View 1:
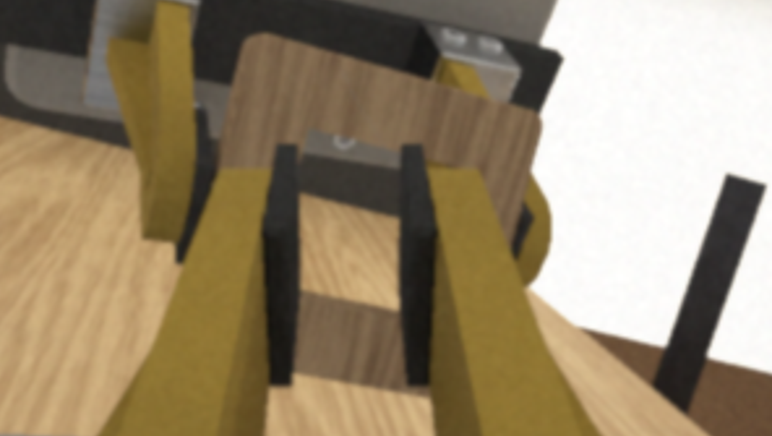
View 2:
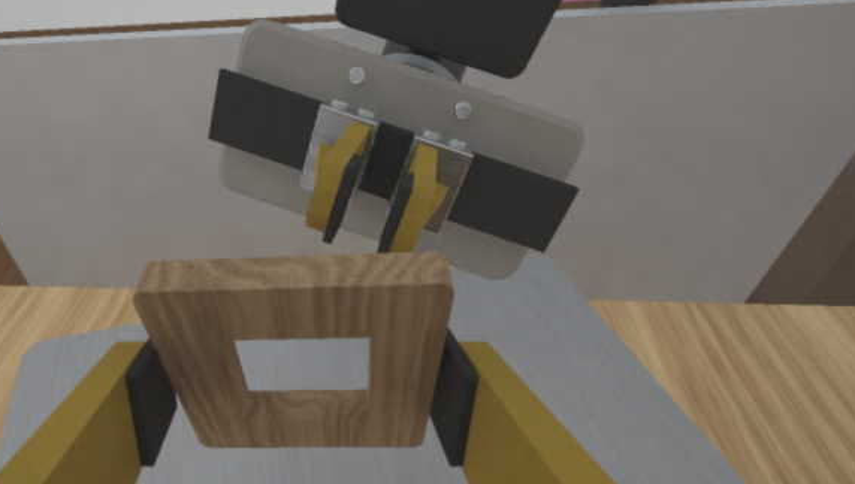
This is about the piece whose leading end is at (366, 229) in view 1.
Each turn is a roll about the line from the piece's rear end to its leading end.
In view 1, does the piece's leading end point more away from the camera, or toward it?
Toward
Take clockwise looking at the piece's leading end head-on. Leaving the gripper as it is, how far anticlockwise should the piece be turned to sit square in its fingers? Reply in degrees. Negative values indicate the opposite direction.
5
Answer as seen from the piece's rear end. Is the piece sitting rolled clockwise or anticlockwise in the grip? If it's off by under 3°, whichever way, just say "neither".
Anticlockwise
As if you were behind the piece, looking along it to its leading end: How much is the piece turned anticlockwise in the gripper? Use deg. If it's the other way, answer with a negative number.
5
